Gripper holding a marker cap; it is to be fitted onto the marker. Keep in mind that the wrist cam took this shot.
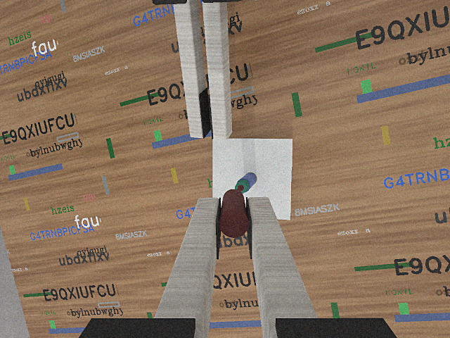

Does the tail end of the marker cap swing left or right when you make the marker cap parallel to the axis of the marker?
Left

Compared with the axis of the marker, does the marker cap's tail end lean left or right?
Right

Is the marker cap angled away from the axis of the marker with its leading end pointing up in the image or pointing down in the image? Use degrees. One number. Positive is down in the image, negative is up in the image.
1

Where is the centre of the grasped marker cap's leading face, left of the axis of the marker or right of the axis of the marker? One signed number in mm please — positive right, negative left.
2
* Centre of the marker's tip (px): (238, 189)
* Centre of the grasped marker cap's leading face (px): (233, 199)
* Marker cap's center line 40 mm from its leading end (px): (233, 219)
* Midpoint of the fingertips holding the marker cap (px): (233, 211)
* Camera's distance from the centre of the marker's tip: 18.9 cm
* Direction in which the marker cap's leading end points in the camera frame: [0.03, -0.11, 0.99]
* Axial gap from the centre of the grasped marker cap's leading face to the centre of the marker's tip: 26 mm
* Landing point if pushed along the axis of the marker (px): (242, 190)
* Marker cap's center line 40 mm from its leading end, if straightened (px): (212, 220)
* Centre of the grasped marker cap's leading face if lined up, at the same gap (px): (229, 198)
